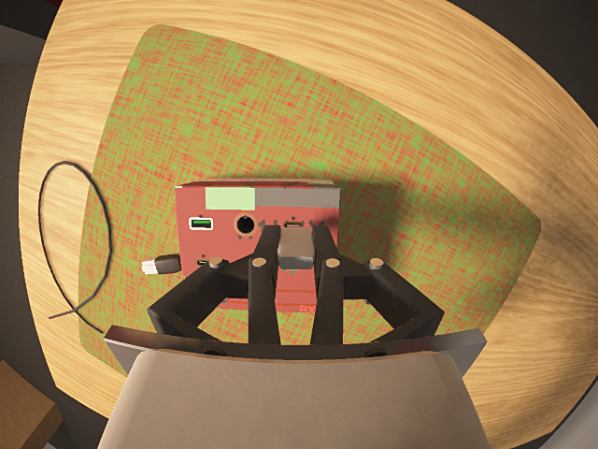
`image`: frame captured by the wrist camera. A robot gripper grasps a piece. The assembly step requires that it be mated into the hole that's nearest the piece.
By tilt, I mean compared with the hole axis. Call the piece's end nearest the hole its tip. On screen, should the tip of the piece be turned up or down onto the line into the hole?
down
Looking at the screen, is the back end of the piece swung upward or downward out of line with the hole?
downward
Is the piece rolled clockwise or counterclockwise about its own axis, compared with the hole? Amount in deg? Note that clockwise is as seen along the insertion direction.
0.8° counterclockwise
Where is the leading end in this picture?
[296, 228]
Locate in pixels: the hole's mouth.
[293, 226]
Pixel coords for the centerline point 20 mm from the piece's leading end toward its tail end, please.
[296, 242]
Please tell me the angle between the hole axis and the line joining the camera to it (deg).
14.2
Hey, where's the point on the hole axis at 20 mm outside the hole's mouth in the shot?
[292, 236]
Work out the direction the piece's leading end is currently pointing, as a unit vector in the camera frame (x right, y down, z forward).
[-0.01, -0.29, 0.96]
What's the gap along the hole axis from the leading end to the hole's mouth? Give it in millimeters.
Can't tell exactly when looking along the axis: about 3 to 19 mm. A side view would settle it.
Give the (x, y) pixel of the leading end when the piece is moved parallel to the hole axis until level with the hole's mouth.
[296, 223]
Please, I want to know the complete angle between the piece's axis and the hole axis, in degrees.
2.7
